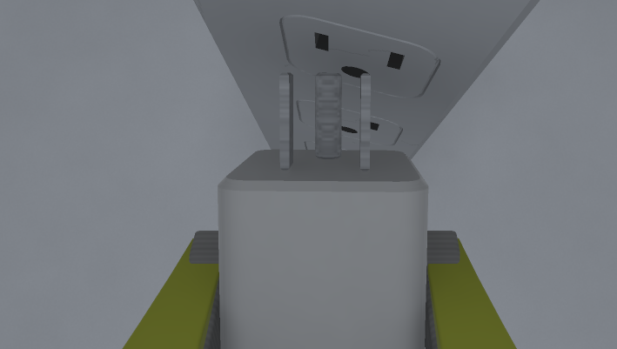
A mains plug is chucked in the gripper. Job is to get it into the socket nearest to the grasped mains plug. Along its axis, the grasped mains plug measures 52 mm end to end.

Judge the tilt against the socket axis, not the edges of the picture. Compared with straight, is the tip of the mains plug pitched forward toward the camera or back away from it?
The tip is pitched forward toward the camera.
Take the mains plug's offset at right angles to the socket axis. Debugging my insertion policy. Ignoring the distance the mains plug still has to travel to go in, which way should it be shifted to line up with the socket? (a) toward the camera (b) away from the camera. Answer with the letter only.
b
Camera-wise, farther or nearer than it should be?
Nearer
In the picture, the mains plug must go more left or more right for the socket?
More right
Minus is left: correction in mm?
4.4 mm
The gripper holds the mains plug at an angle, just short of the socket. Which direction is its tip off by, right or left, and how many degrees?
Left, 15 degrees
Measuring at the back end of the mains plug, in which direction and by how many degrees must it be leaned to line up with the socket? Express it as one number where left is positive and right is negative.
+15°
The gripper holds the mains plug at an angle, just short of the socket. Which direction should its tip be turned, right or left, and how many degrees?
Right, 15 degrees
